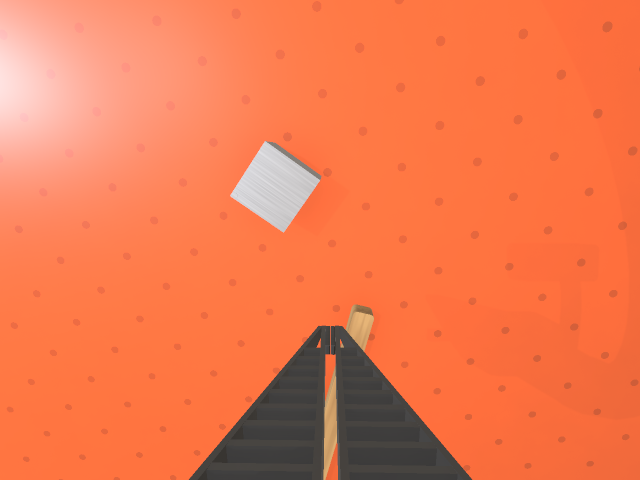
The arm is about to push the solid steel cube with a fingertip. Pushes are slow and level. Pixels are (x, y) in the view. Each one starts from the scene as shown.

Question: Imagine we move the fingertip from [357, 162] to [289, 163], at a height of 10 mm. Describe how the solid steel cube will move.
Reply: It slides, and turns counterclockwise by about 20° (seen from above).

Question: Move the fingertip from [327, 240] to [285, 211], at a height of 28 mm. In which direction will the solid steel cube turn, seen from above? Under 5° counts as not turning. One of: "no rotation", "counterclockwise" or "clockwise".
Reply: clockwise

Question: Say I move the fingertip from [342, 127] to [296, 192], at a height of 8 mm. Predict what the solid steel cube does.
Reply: It slides, and turns clockwise by about 30° (seen from above).
